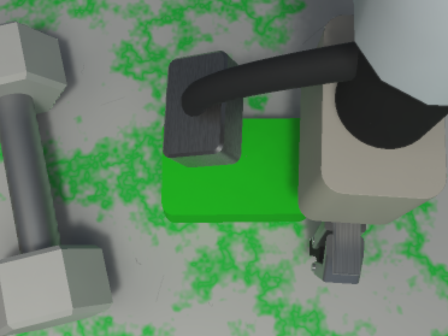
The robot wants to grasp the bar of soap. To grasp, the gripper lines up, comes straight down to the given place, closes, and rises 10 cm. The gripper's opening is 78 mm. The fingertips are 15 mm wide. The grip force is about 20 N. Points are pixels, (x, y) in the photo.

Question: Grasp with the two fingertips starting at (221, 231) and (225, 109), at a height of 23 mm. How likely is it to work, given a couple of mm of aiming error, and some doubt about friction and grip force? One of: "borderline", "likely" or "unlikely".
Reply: likely
